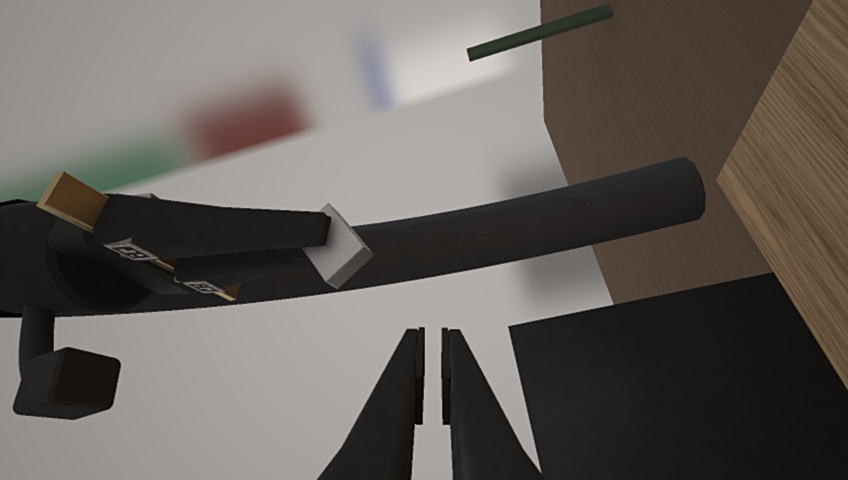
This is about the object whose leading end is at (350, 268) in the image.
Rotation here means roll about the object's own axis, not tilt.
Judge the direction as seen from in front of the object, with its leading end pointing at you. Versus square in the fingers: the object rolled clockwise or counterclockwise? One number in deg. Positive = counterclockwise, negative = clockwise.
4.5

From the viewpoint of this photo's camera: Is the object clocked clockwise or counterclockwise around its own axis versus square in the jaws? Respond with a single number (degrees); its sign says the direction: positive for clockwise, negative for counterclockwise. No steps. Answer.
-4.5
